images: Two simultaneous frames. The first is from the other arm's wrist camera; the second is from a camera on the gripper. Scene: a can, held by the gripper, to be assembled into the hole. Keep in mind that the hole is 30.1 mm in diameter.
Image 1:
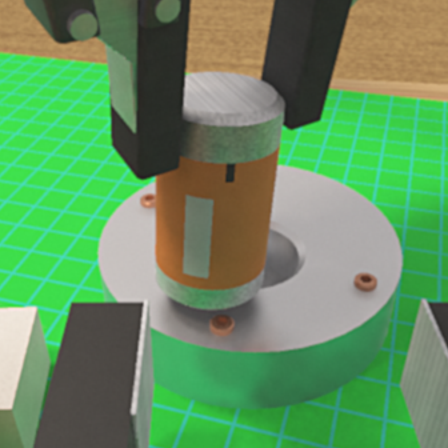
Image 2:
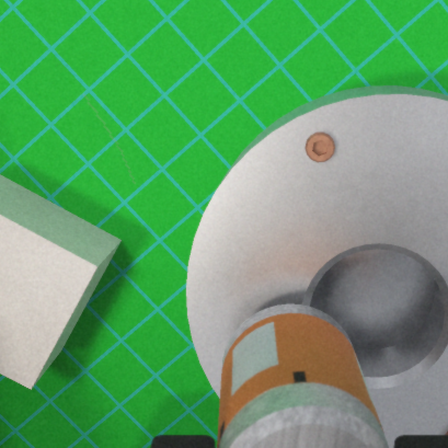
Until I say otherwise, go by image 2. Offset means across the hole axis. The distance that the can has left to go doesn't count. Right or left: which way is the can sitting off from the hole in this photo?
left

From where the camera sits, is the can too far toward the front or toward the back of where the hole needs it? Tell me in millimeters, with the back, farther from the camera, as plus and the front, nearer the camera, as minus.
+8.3 mm

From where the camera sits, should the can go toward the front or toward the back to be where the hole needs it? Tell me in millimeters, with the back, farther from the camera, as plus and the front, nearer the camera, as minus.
-8.3 mm

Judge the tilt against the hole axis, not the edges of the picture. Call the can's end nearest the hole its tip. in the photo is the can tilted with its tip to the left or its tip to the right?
left
